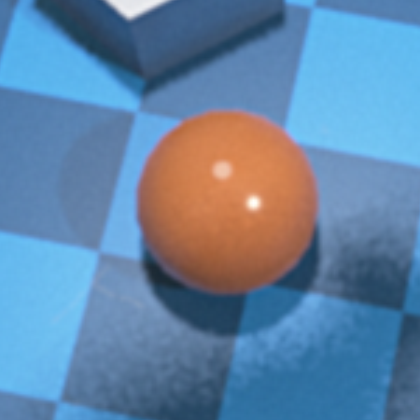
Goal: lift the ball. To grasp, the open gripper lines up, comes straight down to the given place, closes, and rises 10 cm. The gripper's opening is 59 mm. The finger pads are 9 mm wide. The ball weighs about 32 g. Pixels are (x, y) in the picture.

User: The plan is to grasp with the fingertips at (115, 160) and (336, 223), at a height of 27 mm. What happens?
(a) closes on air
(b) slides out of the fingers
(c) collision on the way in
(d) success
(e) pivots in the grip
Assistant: d
